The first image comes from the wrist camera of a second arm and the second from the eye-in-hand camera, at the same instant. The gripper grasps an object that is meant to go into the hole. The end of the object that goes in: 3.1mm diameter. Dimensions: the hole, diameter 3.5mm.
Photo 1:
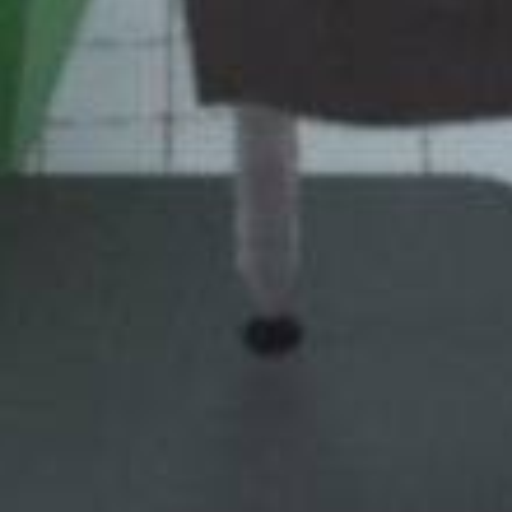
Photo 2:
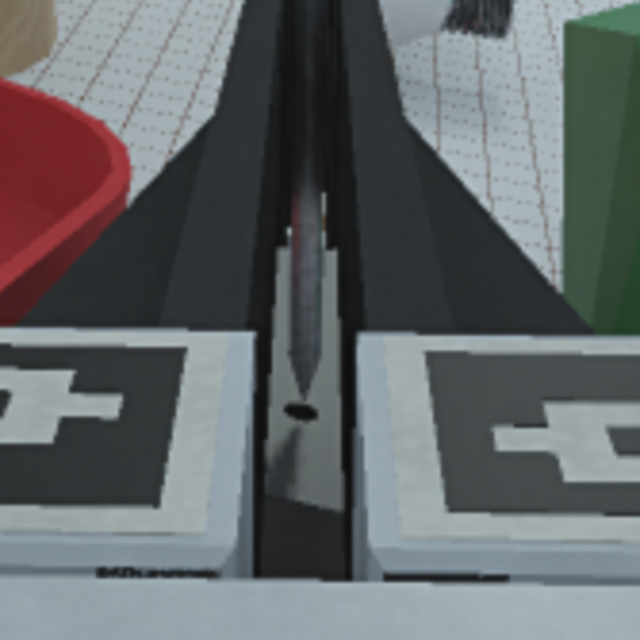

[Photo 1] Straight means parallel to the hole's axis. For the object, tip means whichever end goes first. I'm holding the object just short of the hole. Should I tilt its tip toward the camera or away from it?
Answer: Toward the camera.
